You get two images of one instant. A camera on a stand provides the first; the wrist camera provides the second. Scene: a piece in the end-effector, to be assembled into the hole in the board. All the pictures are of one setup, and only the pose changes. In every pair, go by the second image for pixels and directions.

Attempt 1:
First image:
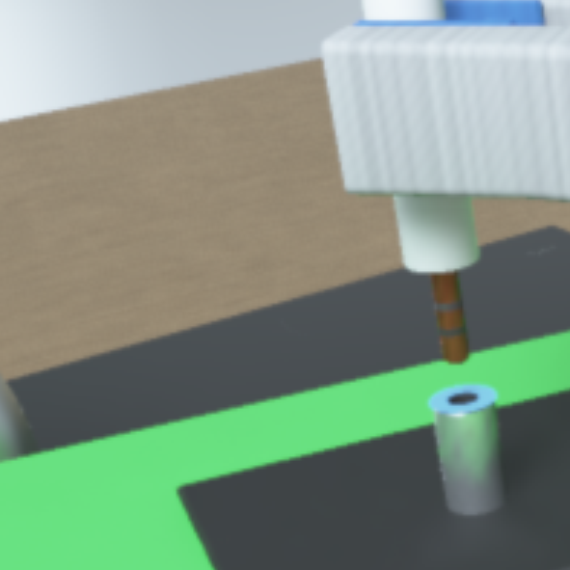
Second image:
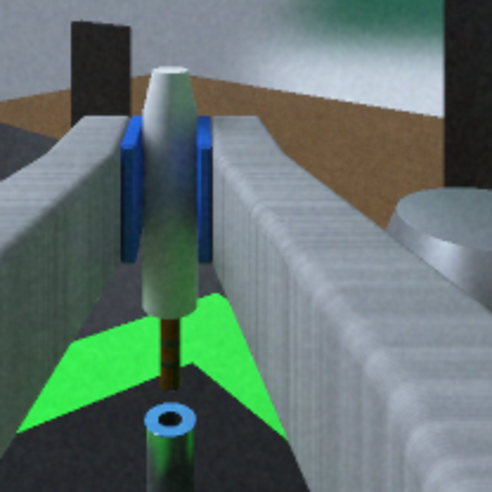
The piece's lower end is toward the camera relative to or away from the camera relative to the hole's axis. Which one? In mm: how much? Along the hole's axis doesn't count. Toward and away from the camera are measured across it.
0.0 mm
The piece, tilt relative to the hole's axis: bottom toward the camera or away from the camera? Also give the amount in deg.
0°
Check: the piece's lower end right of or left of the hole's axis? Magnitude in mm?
0.0 mm
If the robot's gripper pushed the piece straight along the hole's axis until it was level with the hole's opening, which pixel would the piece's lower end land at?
(170, 419)

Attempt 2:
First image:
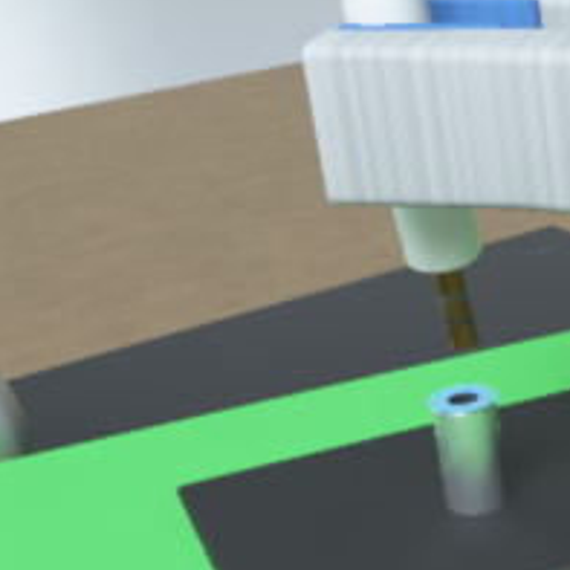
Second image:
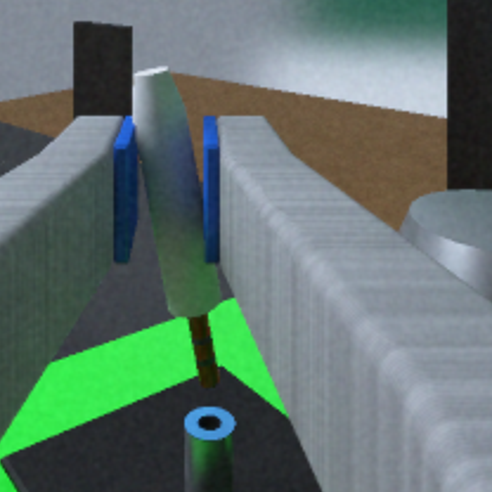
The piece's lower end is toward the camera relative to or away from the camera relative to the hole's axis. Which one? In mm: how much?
1.4 mm toward
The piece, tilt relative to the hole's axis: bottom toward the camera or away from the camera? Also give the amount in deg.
0°
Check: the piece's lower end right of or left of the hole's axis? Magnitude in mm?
0.1 mm right
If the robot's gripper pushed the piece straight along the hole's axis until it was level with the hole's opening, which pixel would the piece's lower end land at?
(210, 428)

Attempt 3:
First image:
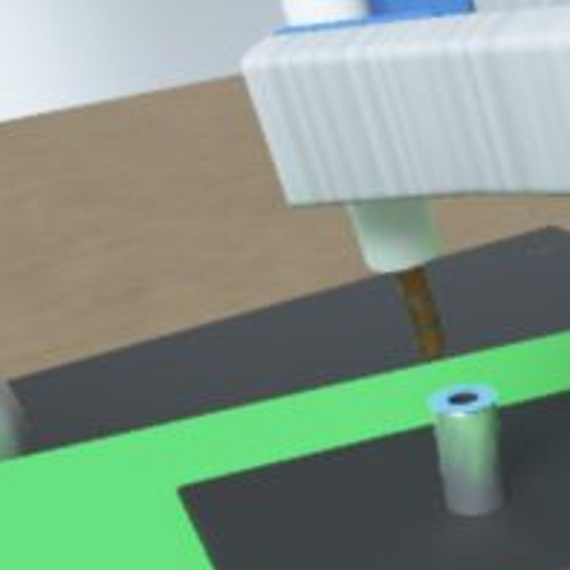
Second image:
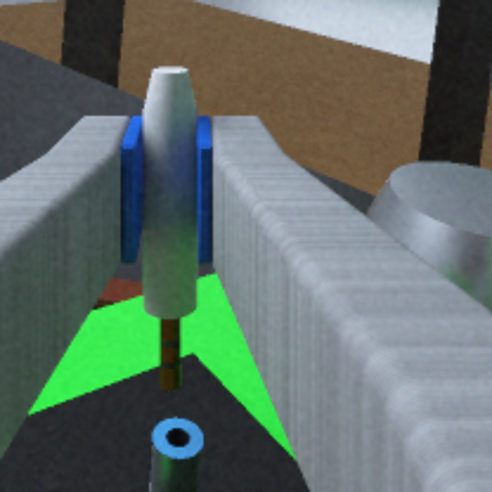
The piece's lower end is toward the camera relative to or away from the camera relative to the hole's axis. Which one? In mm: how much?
1.9 mm away
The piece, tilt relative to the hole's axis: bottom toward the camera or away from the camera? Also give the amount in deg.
6° toward
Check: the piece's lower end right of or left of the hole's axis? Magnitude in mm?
2.1 mm left
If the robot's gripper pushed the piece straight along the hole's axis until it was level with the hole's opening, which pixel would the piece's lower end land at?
(166, 427)

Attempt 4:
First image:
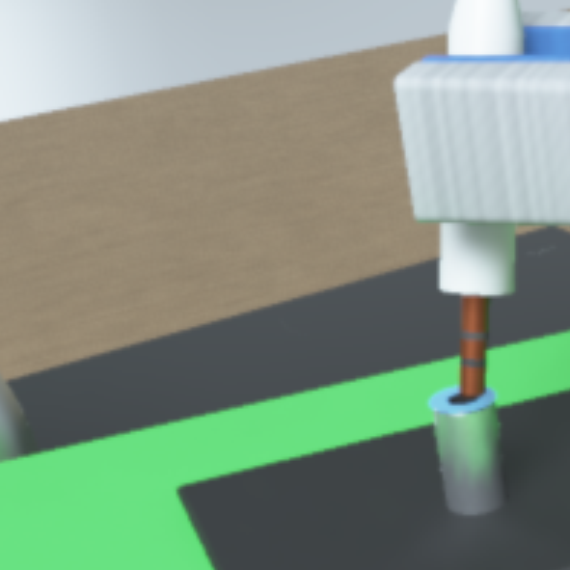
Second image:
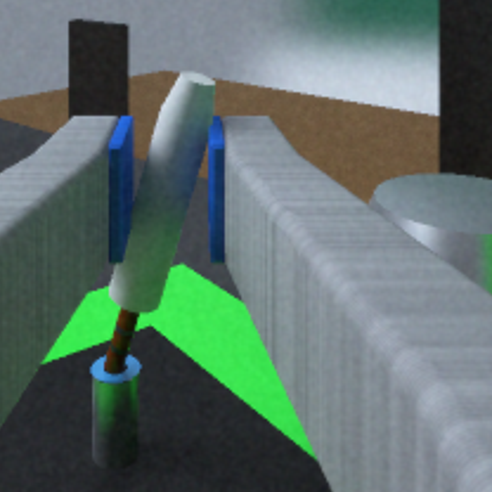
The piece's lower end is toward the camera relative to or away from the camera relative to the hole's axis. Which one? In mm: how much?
1.3 mm toward
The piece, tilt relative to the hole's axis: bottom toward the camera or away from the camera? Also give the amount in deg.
7° away
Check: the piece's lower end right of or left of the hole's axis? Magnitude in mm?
0.5 mm left
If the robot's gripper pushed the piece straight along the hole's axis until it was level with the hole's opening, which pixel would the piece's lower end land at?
(112, 372)
